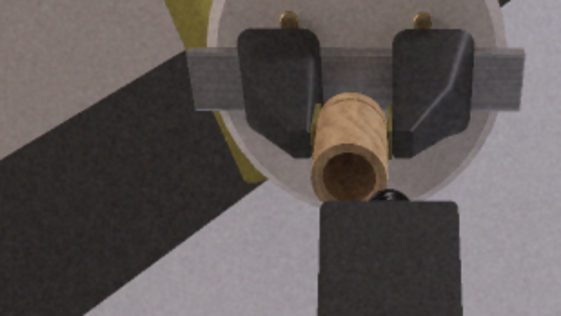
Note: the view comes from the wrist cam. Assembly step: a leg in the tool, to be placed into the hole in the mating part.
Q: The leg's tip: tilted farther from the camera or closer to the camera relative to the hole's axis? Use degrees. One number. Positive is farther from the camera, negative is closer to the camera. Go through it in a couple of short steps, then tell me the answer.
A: If it were straight, the leg would be seen about 31° from end-on
It's seen about 31° from end-on
Its back end leans 31 - 31 = 0°
=> 0
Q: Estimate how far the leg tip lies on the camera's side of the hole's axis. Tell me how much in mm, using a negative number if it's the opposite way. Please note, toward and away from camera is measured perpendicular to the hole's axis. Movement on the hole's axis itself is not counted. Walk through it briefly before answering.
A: Tip at [389, 209], hole at [349, 180]
Gap along the axis ≈ 7.0 mm
Pushed straight in, it lands at [389, 191]
Its miss has a component of 9.5 px farther from the camera
Scale that way ≈ 4.41 px/mm
Offset = 9.5 / 4.41 = 2.2 mm
=> -2.2
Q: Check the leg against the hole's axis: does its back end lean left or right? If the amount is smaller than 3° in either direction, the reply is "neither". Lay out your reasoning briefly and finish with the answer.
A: Tip at [389, 209]
30 mm back along its center line: [389, 299]
If it were straight, that would be at [389, 299]
The difference has a component of 0.5 px right
At about 5.52 px/mm, that's 0.5 / 5.52 = 0.1 mm
Its back end leans asin(0.1 / 30) = 0° that way
=> neither
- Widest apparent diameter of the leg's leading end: 47 px
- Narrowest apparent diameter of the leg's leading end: 42 px
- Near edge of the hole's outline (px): [349, 154]
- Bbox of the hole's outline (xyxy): [322, 154, 375, 204]
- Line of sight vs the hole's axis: 29°
